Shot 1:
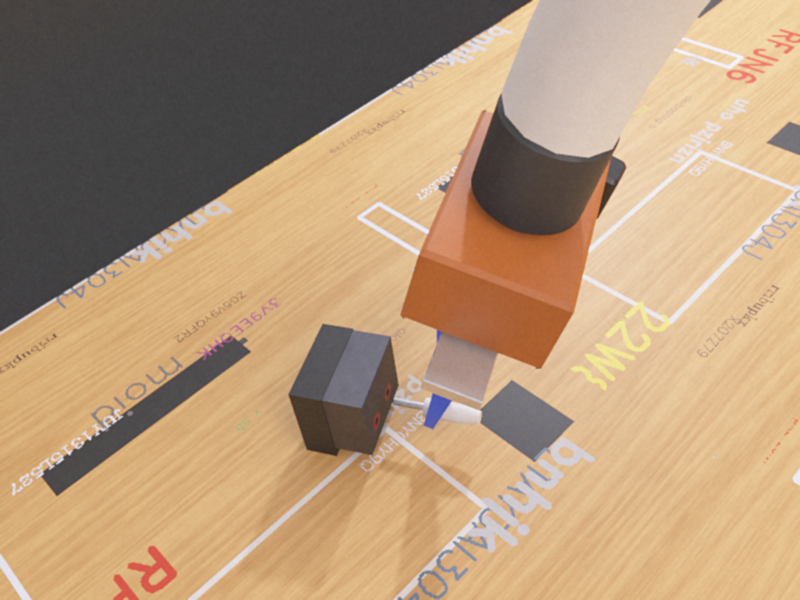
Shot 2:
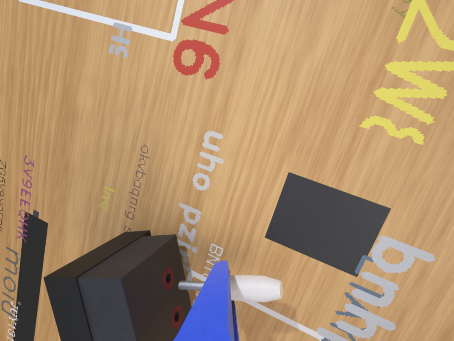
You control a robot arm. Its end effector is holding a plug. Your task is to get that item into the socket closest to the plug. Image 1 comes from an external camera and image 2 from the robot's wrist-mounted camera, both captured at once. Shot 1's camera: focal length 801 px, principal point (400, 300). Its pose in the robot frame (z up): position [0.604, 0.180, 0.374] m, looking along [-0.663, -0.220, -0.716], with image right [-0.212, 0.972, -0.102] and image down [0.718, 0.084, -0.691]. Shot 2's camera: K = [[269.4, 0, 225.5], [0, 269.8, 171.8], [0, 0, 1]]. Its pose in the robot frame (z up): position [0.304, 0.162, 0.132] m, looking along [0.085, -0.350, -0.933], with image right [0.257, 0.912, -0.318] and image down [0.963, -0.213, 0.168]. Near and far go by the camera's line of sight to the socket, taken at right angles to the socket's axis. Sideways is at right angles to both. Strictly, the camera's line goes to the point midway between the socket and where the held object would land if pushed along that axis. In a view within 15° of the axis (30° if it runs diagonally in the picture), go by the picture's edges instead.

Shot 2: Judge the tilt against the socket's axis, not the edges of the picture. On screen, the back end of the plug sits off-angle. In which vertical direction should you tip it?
Up
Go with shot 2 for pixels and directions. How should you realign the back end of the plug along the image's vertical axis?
Tilt it up
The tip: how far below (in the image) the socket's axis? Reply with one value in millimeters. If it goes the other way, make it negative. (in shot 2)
2.8
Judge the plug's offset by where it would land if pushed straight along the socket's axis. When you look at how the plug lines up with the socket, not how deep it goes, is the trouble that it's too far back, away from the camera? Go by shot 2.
Yes
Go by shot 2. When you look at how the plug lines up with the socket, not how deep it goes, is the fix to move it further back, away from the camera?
No
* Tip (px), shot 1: (393, 400)
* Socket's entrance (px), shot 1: (387, 392)
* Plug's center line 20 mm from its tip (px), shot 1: (429, 407)
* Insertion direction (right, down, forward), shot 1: [-0.95, -0.14, 0.27]
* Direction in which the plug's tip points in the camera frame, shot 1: [-0.94, -0.14, 0.30]
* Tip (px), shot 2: (179, 285)
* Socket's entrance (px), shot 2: (168, 278)
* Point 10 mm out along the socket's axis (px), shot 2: (187, 278)
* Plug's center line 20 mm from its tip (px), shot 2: (218, 286)
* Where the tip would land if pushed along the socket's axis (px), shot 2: (171, 284)
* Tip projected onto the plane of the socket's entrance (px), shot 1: (385, 399)
